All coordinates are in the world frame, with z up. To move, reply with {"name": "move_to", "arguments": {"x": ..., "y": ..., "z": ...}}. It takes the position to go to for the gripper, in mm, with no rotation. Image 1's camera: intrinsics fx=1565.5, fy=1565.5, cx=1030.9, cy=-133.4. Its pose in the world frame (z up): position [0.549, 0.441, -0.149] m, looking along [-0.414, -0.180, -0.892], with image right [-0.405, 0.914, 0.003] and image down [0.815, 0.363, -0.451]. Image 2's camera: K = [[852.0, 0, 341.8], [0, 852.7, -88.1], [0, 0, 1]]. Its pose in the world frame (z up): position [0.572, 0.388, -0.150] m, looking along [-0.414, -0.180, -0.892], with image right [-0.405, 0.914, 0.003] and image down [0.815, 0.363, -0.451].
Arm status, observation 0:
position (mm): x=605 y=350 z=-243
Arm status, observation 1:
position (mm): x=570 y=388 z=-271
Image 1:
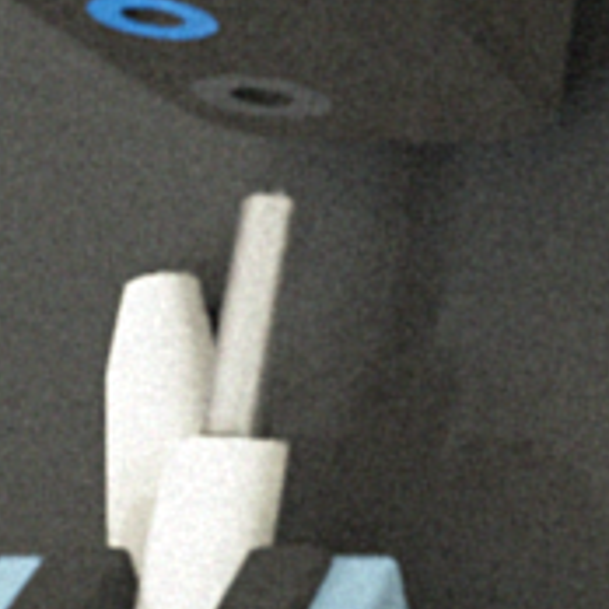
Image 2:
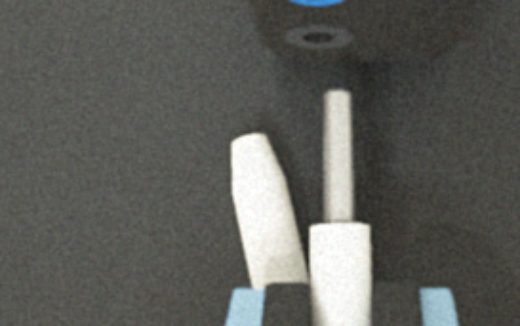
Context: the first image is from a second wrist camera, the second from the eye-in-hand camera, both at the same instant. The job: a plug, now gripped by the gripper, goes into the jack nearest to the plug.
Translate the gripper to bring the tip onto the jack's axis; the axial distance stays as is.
{"name": "move_to", "arguments": {"x": 571, "y": 386, "z": -271}}
